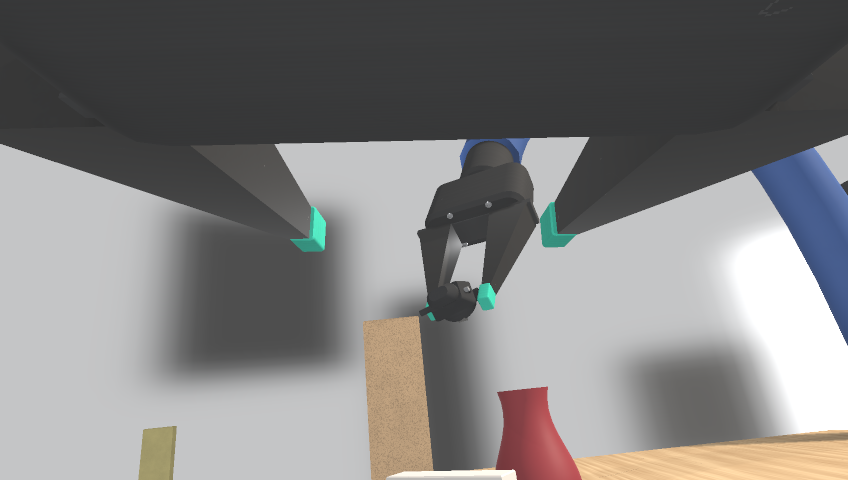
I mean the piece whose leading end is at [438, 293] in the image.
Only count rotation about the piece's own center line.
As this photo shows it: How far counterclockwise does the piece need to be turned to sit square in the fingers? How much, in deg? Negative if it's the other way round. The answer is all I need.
-15
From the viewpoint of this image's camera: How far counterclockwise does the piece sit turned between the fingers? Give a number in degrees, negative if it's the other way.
15
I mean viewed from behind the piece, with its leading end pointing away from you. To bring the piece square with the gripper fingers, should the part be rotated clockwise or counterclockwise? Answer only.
Counterclockwise
